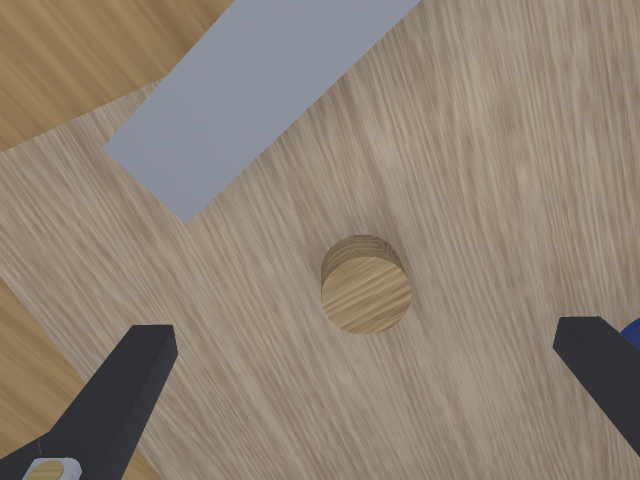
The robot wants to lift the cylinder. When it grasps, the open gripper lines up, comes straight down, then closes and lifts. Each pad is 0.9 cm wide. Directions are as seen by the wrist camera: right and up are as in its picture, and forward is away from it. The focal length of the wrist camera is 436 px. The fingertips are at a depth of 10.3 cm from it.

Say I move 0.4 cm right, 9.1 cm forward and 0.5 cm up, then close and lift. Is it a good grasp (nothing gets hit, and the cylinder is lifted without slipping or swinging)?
Yes
